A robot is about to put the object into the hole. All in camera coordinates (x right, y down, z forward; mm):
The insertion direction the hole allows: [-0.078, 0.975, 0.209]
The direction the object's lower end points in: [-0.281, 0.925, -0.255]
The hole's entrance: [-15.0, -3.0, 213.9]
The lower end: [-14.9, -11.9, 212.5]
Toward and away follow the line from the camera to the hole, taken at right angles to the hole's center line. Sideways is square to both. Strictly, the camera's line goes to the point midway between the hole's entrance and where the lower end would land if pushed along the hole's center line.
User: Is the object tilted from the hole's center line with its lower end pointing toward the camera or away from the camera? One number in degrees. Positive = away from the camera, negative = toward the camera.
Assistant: -26
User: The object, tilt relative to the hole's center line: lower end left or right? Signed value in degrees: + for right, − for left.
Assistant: -14
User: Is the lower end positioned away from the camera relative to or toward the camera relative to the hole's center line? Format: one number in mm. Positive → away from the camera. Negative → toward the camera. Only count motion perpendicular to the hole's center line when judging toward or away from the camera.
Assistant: 0.5
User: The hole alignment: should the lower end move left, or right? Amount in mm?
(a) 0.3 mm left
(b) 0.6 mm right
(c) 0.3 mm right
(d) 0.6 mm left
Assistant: b
